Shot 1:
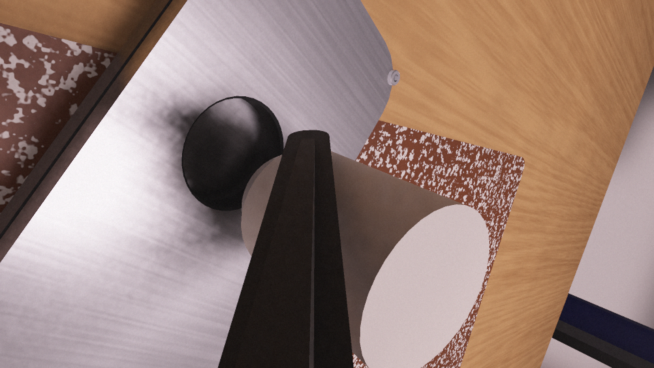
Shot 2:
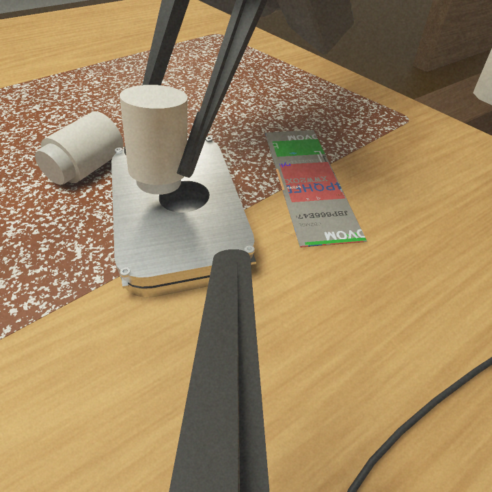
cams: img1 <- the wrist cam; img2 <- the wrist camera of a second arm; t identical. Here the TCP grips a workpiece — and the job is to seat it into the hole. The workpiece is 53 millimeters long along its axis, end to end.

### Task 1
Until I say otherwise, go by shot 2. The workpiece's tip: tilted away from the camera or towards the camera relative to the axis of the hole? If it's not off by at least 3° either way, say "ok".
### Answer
towards
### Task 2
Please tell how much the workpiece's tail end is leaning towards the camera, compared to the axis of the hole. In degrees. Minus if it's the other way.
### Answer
-5
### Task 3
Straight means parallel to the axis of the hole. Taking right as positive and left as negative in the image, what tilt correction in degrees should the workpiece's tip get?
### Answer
6°
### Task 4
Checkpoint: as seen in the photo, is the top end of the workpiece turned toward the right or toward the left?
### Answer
right
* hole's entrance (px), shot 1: (237, 155)
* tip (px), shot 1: (283, 199)
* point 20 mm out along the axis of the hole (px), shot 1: (283, 174)
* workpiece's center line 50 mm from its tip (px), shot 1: (417, 284)
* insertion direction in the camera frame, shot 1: [-0.70, -0.28, 0.66]
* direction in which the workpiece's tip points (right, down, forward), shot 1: [-0.59, -0.30, 0.75]
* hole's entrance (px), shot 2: (184, 195)
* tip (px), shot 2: (159, 183)
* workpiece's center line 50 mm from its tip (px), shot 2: (154, 102)
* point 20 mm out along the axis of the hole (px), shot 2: (180, 169)
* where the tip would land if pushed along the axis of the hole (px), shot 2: (161, 195)
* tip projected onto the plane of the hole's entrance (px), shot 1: (263, 188)
